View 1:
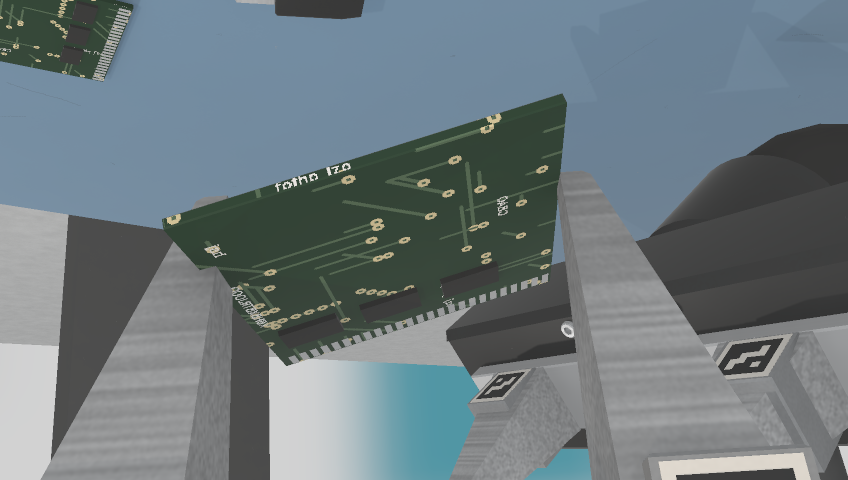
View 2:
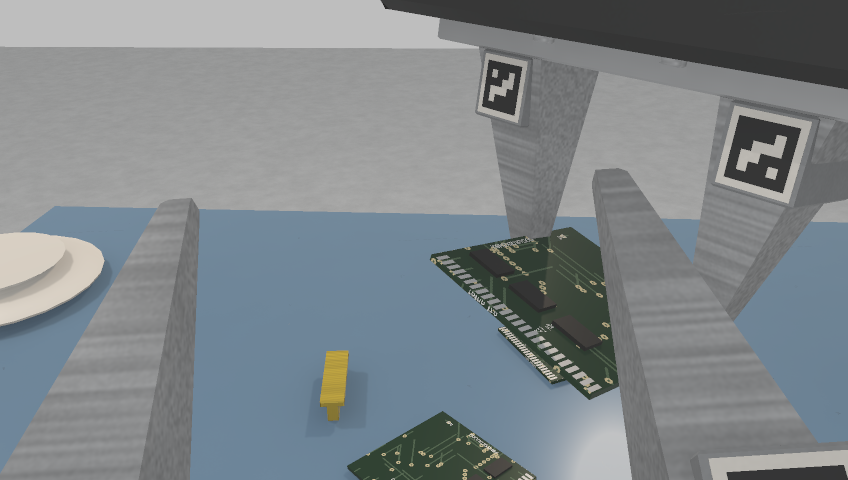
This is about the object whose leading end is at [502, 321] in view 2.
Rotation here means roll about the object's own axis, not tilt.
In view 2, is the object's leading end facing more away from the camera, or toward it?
Toward

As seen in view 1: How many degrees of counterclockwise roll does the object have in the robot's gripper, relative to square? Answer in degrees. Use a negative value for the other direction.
14
